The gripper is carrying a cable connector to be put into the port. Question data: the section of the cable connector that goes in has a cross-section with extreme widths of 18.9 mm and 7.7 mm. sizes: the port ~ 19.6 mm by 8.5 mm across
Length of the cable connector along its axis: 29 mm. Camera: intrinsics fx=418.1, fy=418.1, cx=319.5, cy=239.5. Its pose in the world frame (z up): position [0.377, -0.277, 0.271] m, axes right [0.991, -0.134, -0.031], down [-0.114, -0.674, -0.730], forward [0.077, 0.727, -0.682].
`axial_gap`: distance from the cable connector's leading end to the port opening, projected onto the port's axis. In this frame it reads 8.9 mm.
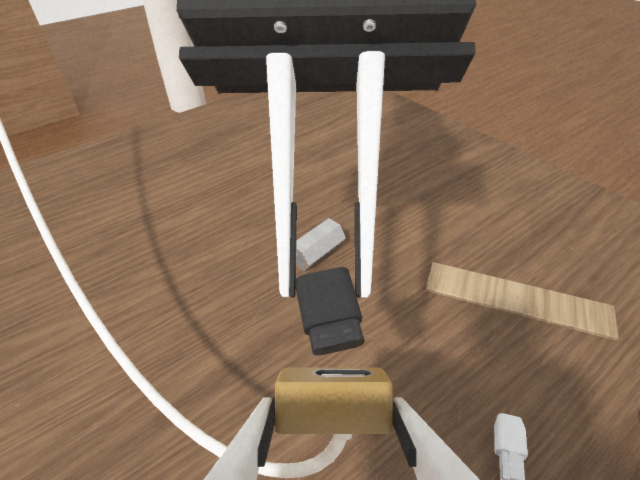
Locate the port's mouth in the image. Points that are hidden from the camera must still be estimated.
[343, 372]
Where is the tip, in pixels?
[338, 347]
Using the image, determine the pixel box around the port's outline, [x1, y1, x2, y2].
[315, 369, 371, 375]
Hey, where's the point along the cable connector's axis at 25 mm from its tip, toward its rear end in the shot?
[324, 286]
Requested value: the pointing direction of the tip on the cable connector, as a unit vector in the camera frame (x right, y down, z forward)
[0.20, 0.79, -0.57]
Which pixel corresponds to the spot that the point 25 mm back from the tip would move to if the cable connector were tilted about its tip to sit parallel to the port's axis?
[338, 276]
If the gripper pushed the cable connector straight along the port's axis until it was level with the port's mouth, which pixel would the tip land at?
[338, 373]
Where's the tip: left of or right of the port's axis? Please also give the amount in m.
left, 0.0015 m
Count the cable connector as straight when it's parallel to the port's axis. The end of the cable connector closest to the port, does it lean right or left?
It leans right.
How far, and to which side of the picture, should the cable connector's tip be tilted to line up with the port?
13° to the left
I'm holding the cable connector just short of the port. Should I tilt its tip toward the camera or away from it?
Away from the camera.
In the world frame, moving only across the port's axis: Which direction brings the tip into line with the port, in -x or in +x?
+x
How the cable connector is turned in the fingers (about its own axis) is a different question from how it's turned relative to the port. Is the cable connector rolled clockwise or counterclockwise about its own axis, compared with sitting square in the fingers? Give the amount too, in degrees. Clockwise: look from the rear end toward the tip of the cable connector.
clockwise, 2°
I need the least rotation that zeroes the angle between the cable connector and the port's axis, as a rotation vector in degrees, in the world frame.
[32, 4, -10]
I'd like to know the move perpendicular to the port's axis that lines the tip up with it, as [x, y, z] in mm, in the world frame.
[1.6, 0.6, -0.9]
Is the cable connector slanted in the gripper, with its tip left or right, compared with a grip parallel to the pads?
right
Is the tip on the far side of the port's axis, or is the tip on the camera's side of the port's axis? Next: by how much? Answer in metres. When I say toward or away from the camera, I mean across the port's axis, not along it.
camera's side, 0.0012 m
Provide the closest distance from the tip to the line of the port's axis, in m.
0.0019 m
